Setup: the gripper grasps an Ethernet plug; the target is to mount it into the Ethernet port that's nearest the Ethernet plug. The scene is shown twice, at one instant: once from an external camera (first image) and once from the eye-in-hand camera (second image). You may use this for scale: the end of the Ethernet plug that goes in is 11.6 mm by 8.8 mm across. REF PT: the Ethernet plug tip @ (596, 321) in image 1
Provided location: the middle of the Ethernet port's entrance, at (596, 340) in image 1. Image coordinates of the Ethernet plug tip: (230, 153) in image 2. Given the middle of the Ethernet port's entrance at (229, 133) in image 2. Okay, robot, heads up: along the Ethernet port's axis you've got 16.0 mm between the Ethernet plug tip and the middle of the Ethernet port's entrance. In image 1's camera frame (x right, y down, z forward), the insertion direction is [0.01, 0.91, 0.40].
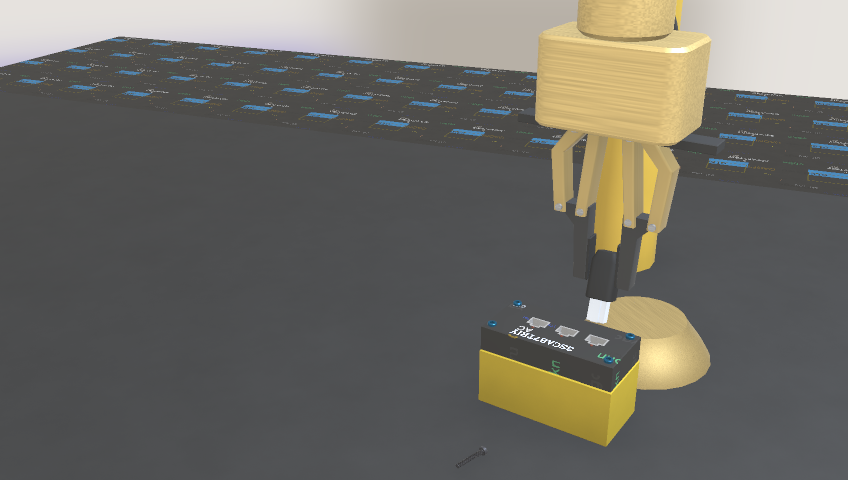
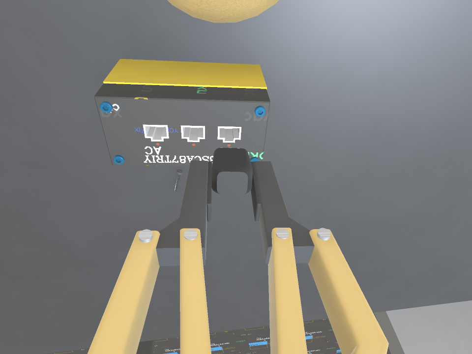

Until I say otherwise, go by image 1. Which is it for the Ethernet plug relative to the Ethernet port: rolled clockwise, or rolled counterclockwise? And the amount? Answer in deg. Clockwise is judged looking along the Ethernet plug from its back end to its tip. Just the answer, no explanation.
0°

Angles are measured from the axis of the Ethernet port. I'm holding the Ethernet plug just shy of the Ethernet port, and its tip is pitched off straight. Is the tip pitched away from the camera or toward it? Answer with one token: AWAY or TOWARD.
TOWARD

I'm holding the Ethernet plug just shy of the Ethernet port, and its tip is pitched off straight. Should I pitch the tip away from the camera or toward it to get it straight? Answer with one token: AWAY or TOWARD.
AWAY

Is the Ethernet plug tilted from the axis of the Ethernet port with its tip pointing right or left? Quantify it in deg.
left, 5°

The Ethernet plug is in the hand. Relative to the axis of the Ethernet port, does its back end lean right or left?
right

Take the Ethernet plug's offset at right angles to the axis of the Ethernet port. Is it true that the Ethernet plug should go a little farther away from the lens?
Yes

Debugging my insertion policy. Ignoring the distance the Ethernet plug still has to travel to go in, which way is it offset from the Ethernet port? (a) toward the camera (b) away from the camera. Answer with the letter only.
a
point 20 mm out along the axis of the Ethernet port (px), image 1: (599, 313)
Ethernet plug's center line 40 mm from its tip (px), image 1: (607, 260)
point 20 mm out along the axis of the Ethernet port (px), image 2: (230, 152)
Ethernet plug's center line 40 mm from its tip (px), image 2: (231, 178)
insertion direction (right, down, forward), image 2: [-0.06, -0.63, 0.77]
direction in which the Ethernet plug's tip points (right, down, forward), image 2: [-0.05, -0.35, 0.94]
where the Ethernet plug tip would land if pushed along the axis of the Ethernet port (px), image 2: (229, 138)
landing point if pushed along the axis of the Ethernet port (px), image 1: (594, 342)

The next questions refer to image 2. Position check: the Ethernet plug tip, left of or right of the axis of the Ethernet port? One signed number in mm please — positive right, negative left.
-0.2
